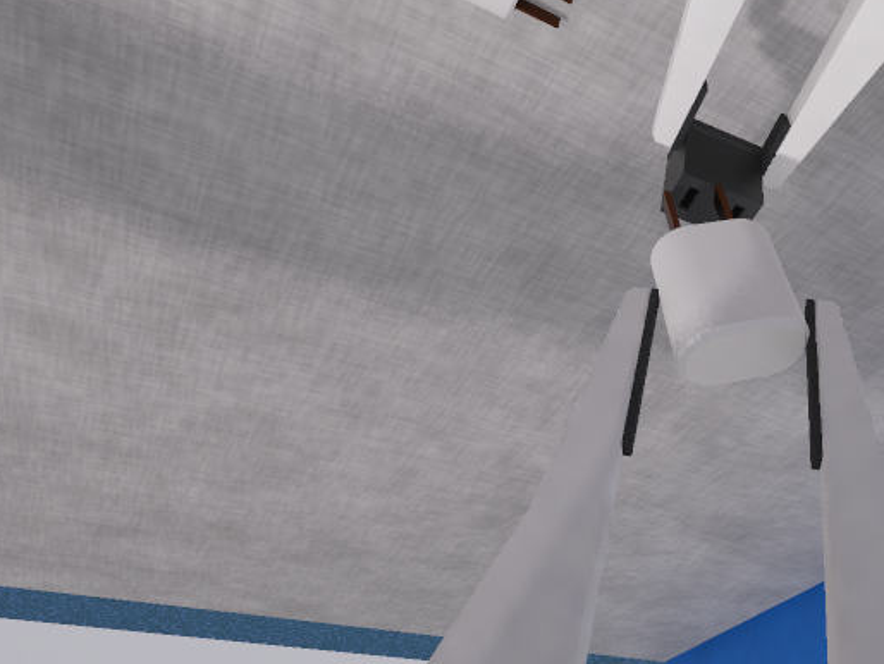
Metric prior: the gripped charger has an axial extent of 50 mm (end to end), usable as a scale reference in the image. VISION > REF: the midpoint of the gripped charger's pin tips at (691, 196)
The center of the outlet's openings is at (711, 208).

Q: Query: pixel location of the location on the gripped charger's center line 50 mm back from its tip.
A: (745, 355)

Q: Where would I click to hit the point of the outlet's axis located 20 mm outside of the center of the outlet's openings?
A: (708, 264)

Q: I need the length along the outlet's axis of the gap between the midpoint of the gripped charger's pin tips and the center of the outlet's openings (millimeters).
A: 2 mm

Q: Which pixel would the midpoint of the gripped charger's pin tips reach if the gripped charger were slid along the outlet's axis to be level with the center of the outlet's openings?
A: (692, 191)

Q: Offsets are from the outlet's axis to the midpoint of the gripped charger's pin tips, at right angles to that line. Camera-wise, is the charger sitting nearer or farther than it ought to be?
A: nearer

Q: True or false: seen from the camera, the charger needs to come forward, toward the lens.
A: False

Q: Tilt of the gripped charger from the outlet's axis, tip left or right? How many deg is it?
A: Left, 15.3°

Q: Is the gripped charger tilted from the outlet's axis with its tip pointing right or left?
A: Left

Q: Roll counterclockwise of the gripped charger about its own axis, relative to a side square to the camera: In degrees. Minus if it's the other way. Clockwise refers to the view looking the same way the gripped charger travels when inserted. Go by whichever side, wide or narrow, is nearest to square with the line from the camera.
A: -14.7

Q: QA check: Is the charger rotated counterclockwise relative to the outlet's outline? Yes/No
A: Yes
